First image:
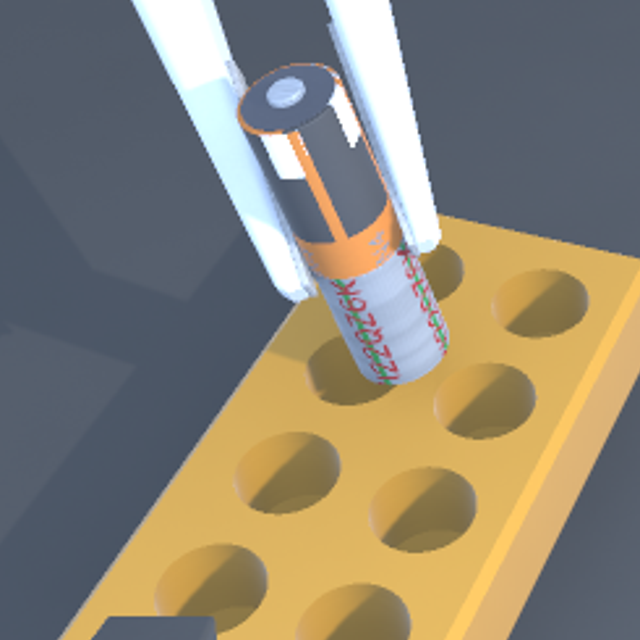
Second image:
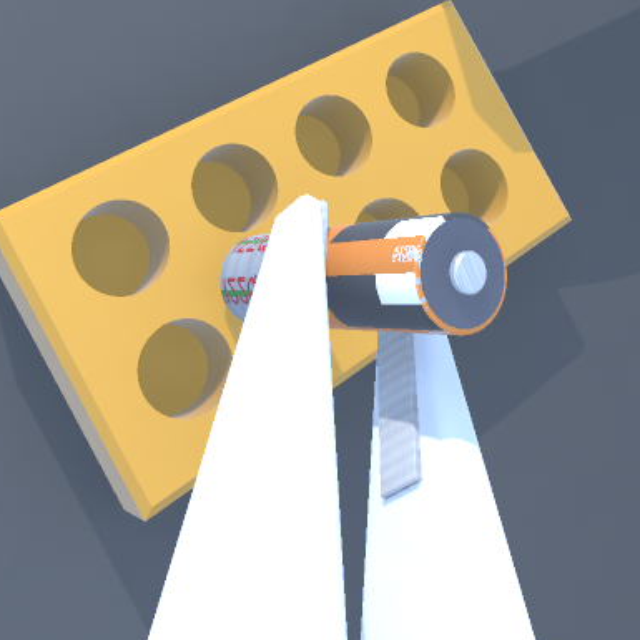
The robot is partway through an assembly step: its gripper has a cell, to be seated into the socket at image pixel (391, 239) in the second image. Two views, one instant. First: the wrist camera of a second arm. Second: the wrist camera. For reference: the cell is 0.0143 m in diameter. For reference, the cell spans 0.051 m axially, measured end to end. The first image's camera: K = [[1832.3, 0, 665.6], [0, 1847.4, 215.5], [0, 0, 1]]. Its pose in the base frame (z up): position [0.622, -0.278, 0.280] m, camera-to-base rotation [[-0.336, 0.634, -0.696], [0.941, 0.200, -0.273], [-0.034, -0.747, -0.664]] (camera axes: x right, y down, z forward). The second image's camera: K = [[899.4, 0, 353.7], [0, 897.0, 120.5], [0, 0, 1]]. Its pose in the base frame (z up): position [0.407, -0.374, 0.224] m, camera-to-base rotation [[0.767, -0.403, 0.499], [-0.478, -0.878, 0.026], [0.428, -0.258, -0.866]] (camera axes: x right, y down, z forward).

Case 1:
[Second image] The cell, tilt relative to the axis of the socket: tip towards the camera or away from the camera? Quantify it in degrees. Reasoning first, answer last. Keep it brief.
Tip at (258, 279)
50 mm back along its center line: (464, 272)
If it were straight, that would be at (406, 233)
The difference has a component of 46.7 px away from the camera
At about 7.42 px/mm, that's 46.7 / 7.42 = 6.3 mm
Its back end leans asin(6.3 / 50) = 7° that way, so its tip points towards the camera
Answer: 7° towards
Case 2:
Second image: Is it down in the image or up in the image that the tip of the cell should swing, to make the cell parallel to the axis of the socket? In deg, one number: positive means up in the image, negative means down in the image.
-7
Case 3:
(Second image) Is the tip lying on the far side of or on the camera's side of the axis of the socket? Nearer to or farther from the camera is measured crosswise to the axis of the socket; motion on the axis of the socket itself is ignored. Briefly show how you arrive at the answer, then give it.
The second image: tip at (258, 279), socket at (391, 239)
The first image: tip at (404, 349), socket at (287, 472)
Let g be the gap along the axis, d the offset away from the second image's camera, and s the offset downward in the second image
s ≈ -0.1 mm
In the second image it looks -22.4 mm out along the axis: 0.49 g + 0.87 d = -22.4
In the first image it looks 12.7 mm out along the axis: 0.67 g - 0.45 d + 0.58 s = 12.7
Solving: g = 1.3 mm, d = -26.5 mm
Answer: Camera's side
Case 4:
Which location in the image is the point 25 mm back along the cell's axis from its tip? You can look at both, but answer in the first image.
(349, 231)
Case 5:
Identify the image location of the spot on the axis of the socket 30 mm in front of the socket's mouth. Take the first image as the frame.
(247, 319)
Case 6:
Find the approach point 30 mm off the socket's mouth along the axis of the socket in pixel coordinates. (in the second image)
(485, 210)
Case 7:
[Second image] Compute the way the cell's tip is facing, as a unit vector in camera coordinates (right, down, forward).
[-0.57, 0.16, 0.81]
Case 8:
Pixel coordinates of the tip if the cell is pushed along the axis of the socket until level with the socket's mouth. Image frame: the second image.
(256, 280)
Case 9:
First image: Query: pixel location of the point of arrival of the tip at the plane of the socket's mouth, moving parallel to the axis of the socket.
(405, 355)
